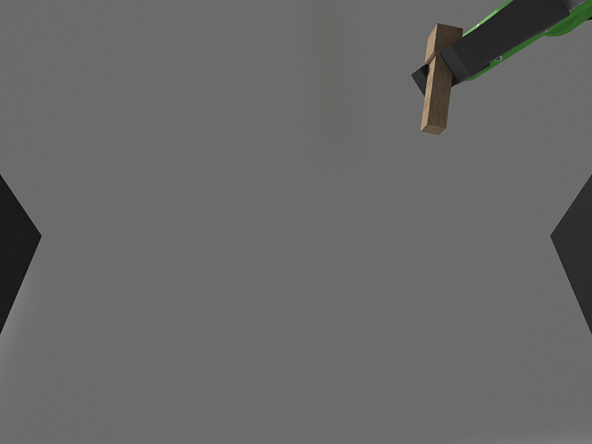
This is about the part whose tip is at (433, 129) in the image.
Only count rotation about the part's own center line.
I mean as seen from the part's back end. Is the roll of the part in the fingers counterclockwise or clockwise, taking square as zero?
Clockwise
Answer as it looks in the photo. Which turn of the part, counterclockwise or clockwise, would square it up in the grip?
Clockwise
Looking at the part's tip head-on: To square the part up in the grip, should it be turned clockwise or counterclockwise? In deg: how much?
16° clockwise
